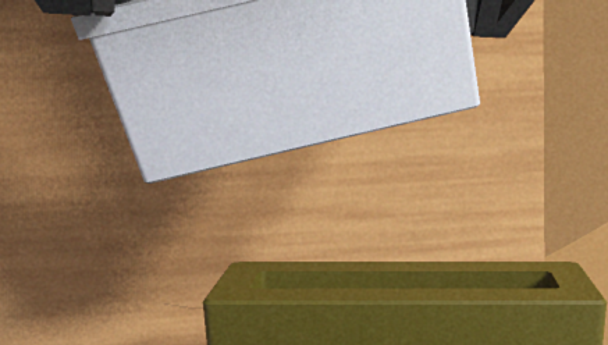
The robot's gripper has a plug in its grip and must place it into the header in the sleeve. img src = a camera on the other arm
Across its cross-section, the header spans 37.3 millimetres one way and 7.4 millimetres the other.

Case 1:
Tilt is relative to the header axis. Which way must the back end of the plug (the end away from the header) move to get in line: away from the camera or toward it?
Away from the camera
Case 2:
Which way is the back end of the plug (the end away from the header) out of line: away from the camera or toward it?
Toward it
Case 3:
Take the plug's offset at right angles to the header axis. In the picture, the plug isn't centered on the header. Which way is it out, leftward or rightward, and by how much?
Leftward, 10 mm
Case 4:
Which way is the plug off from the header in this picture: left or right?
left
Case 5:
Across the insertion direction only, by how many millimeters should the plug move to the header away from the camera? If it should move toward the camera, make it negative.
+5 mm
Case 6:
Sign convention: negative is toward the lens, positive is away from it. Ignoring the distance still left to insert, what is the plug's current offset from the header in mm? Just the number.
-5
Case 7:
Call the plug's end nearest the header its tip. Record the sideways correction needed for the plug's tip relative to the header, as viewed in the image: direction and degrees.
Left, 11°
